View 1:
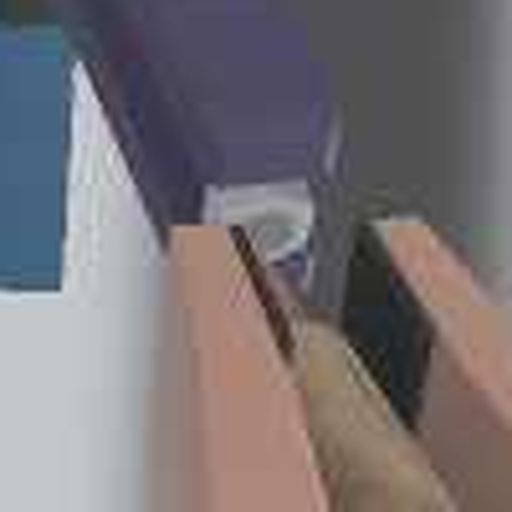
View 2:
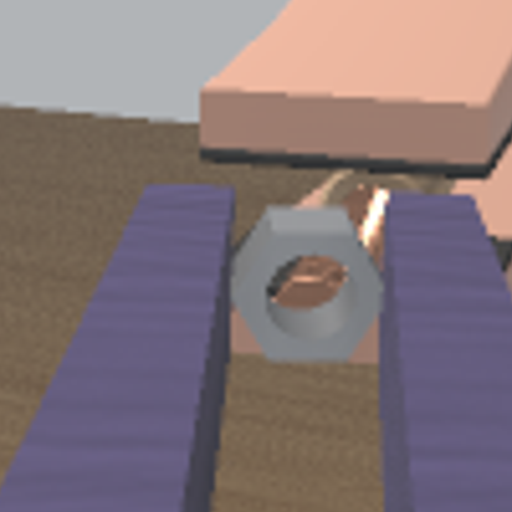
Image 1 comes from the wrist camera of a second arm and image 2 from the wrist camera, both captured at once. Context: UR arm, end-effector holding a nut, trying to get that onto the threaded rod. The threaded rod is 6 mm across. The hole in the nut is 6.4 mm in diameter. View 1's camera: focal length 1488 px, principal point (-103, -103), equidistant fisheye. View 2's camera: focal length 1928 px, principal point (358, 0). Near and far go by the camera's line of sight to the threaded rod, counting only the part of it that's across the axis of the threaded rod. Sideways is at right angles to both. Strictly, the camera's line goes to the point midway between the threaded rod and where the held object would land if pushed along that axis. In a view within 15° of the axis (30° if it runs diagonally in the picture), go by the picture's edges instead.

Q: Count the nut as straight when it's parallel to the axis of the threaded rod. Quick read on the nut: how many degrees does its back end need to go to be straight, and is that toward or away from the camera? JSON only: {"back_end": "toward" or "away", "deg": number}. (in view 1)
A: {"back_end": "away", "deg": 18.2}
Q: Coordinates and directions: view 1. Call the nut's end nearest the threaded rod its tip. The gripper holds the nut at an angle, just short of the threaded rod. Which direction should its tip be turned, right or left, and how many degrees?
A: Right, 10.3 degrees
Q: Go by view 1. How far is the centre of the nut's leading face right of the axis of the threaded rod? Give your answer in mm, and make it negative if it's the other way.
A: 3.9
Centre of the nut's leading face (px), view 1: (264, 235)
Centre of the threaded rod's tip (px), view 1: (227, 253)
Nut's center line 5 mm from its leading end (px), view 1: (251, 198)
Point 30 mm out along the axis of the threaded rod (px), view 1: (153, 128)
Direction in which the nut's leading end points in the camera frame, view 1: [0.09, 0.58, -0.81]
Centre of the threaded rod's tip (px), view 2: (312, 312)
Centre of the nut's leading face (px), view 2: (302, 269)
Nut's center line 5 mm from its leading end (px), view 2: (310, 296)
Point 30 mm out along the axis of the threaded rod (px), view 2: (188, 508)
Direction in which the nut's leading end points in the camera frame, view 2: [-0.14, -0.25, 0.96]
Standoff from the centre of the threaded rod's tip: 3.0 mm
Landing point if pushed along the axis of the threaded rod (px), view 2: (313, 254)
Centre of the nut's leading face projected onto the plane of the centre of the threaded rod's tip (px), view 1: (273, 249)
